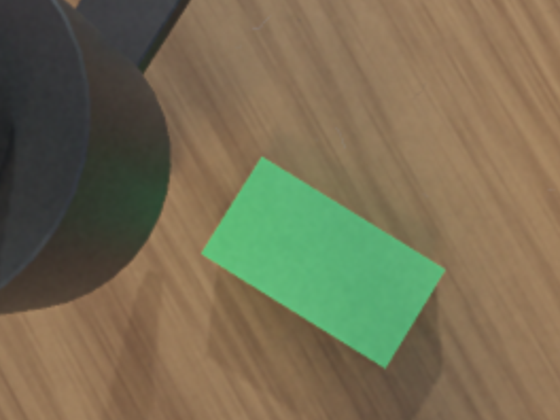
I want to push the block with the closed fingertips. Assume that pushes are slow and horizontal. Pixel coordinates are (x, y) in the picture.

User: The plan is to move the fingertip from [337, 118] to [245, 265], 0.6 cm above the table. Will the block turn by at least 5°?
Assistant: Yes.
